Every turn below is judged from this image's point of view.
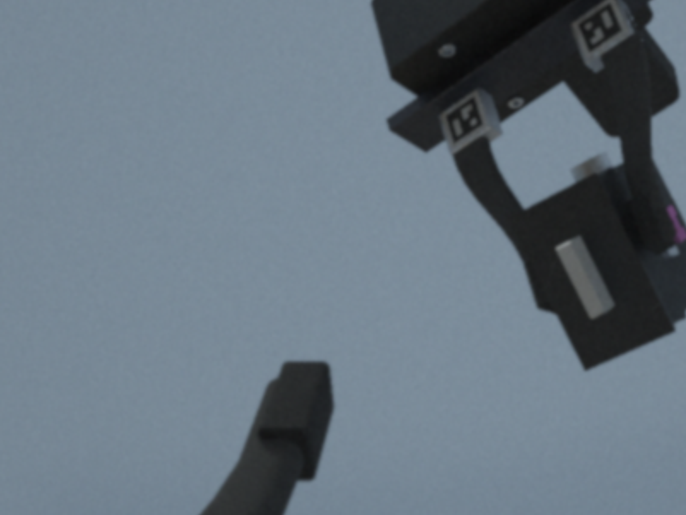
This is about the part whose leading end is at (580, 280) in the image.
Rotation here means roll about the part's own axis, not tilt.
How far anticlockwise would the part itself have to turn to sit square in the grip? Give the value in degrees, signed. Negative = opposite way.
4
